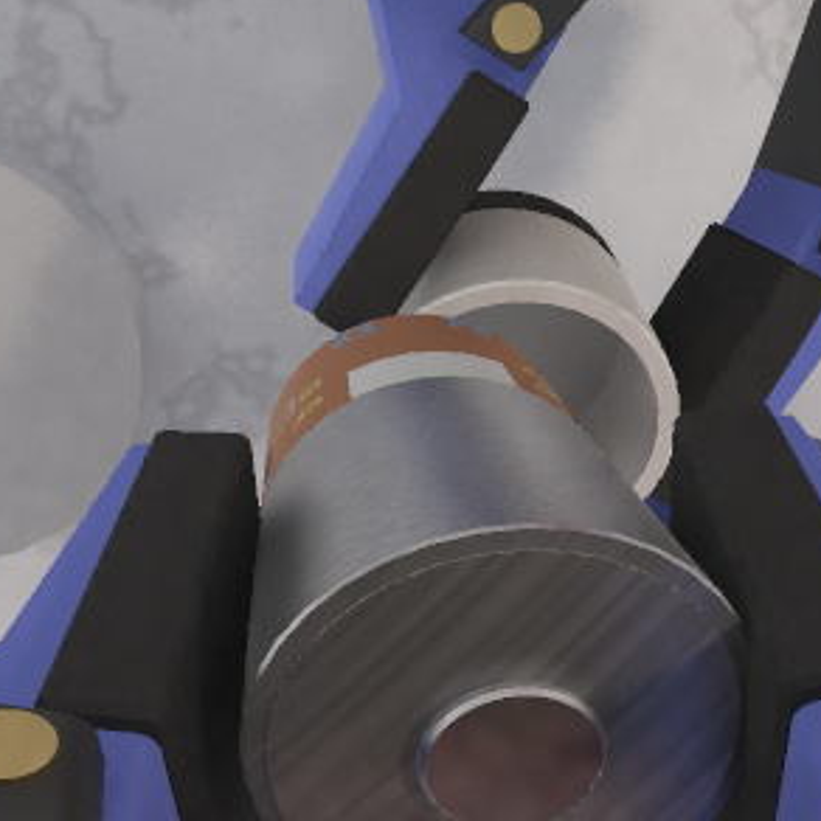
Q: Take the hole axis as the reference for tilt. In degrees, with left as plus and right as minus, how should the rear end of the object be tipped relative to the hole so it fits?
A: +6°
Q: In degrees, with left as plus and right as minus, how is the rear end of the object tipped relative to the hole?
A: -6°
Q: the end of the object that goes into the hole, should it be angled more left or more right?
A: right
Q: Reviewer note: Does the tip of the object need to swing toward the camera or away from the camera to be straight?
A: The tip needs to swing 10° toward the camera.
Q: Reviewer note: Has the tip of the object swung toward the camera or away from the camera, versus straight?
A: The tip has swung 10° away from the camera.
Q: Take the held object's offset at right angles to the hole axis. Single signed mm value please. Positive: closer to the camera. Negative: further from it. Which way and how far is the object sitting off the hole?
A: 1.6
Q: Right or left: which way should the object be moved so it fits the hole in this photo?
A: right
